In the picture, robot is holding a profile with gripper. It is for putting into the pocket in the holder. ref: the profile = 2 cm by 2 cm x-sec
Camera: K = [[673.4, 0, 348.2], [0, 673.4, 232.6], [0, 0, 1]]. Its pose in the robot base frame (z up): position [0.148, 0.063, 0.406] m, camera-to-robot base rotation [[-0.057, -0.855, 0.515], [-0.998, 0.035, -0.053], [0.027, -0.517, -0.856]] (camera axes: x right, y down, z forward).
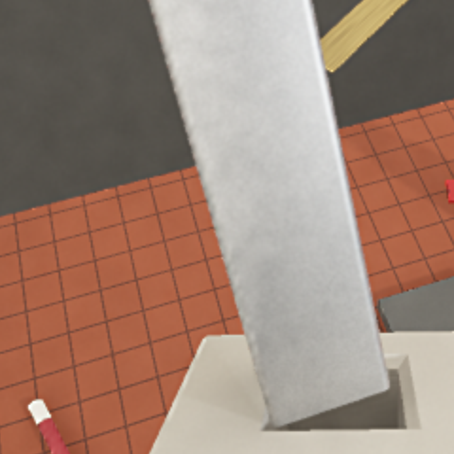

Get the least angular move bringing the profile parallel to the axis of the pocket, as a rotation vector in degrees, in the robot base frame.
[8, 4, -7]
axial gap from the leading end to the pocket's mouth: 2.2 mm
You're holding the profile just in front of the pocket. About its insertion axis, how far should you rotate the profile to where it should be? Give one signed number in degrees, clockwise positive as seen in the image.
+16°
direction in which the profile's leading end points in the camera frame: [0.19, 0.91, 0.36]
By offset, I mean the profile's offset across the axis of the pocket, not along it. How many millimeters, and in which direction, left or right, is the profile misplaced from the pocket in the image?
3.8 mm, left
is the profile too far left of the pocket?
yes
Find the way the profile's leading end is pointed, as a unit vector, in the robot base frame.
[-0.60, -0.18, -0.78]
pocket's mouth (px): (341, 388)
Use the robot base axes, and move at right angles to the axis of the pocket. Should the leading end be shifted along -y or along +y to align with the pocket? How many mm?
-y, 3.8 mm
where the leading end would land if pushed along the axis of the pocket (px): (319, 388)
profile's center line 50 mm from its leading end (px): (247, 87)
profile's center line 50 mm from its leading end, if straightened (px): (308, 77)
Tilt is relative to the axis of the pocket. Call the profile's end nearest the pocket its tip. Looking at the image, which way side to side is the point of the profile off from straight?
Right
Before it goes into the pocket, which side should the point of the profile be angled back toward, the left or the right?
It should be angled back toward the left.
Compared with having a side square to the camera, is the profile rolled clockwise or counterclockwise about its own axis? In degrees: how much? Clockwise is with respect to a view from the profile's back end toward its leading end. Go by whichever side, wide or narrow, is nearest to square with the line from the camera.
counterclockwise, 6 degrees
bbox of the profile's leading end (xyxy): [253, 333, 392, 429]
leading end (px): (318, 376)
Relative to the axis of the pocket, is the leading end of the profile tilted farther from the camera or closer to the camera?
farther
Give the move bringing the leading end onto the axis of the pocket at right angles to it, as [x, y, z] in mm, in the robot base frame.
[-0.4, -3.8, 0.4]
